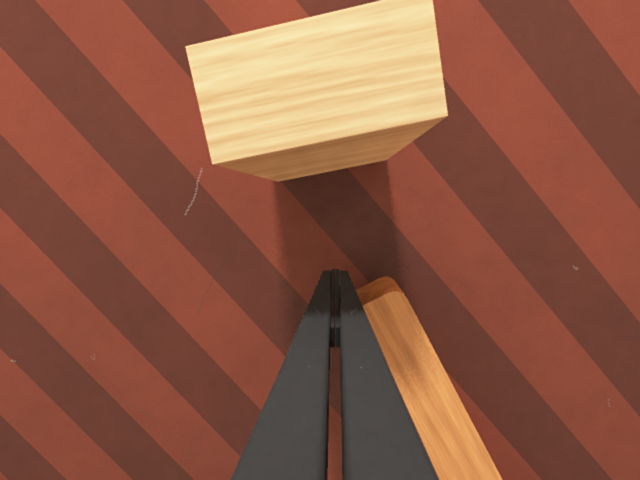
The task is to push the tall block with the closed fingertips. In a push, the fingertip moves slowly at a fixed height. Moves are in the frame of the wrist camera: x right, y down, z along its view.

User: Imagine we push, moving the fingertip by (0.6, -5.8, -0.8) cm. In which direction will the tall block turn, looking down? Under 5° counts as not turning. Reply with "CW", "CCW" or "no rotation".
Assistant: CCW
